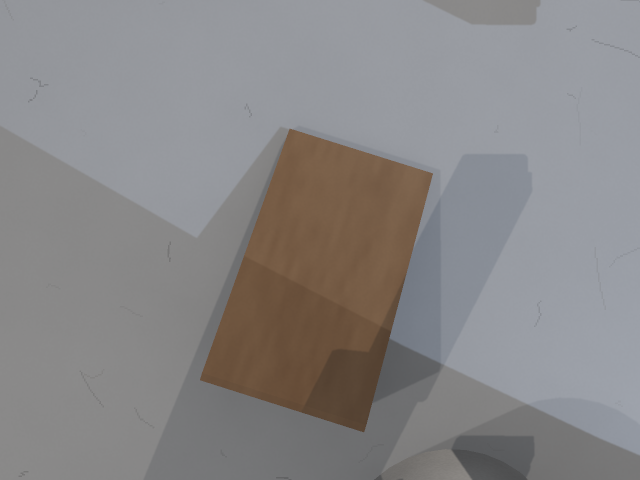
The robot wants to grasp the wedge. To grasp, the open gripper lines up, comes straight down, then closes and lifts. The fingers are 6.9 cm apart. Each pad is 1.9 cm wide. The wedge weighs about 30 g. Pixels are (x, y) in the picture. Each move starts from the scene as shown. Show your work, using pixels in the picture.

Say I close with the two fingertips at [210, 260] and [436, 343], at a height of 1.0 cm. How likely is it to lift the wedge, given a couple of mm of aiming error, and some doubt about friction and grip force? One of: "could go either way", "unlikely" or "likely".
Way in: clear.
The fingers overlap it by 1.0 cm from their tips.
Width at the pads: 4.5 cm
Once gripped, the pads press on it head-on.
Weight: about 30 g
Center of mass: [313, 302], 0.1 cm horizontally from the middle of where it's gripped
The pads can hold that.
Answer: likely

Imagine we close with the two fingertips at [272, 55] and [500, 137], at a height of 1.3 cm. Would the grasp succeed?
Way in: clear.
Between the pads: nothing. They close 3.8 cm to the side of it.
Answer: No.

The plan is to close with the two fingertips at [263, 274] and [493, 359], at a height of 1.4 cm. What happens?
Way in: a finger hits the wedge at [244, 310].
Answer: A finger hits the wedge on the way in.
